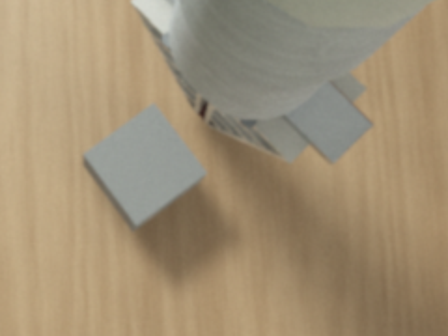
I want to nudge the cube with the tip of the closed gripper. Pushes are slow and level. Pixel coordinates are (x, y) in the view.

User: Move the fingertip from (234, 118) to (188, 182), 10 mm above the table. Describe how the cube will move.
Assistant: It slides, and turns clockwise by about 15° (seen from above).
